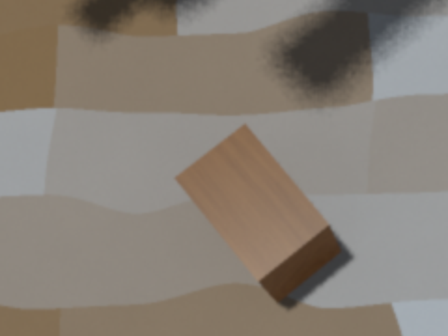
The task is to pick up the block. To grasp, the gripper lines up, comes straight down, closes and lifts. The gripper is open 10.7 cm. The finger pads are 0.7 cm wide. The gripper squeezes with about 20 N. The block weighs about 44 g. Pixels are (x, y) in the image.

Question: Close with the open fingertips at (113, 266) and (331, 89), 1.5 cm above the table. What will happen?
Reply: It's held firmly, and lifts cleanly.
